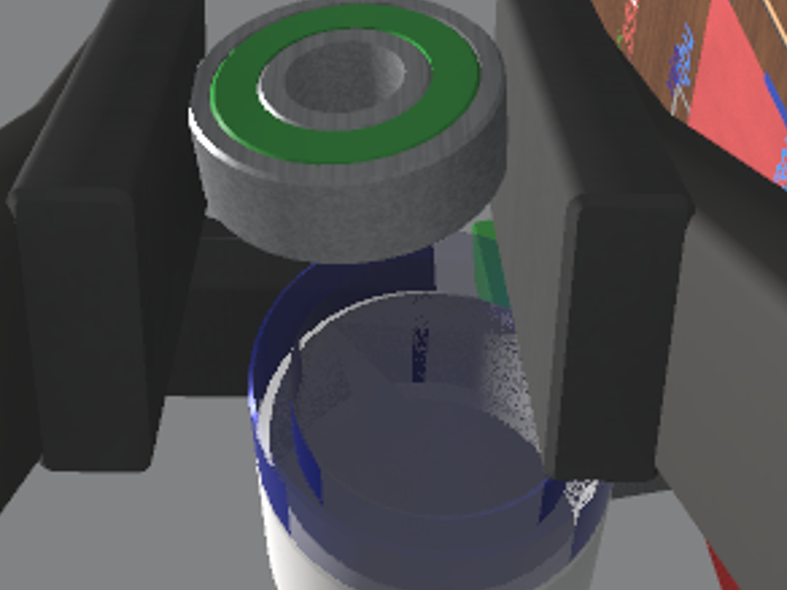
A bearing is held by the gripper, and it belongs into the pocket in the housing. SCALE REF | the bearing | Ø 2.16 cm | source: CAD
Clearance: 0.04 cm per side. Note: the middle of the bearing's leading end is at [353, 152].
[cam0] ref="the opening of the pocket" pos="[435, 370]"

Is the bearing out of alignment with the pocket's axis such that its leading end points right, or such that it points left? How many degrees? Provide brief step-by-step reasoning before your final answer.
Leading end at [353, 152]
10 mm back along its center line: [338, 34]
If it were straight, that would be at [350, 43]
The difference has a component of 12.4 px left
At about 15.3 px/mm, that's 12.4 / 15.3 = 0.8 mm
Its back end leans asin(0.8 / 10) = 5° that way, so its leading end points right
Answer: Right, 5 degrees
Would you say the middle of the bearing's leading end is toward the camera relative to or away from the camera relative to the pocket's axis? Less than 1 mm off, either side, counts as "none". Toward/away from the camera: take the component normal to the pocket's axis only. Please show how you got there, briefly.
Leading end at [353, 152], pocket at [435, 370]
Gap along the axis ≈ 18.3 mm
Pushed straight in, it lands at [357, 314]
Its miss has a component of 54.0 px away from the camera
Scale that way ≈ 10.9 px/mm
Offset = 54.0 / 10.9 = 5.0 mm
Answer: Away
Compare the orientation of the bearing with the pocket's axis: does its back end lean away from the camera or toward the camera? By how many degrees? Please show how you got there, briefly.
Leading end at [353, 152]
10 mm back along its center line: [338, 34]
If it were straight, that would be at [350, 43]
The difference has a component of 9.7 px away from the camera
At about 9.86 px/mm, that's 9.7 / 9.86 = 1.0 mm
Its back end leans asin(1.0 / 10) = 6° that way, so its leading end points toward the camera
Answer: Away, 6 degrees
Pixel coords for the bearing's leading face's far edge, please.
[359, 62]
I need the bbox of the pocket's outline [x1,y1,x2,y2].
[288, 254, 585, 511]
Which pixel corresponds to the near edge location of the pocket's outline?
[438, 512]
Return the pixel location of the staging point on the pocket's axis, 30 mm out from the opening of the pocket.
[447, 75]
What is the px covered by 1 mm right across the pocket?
13.2
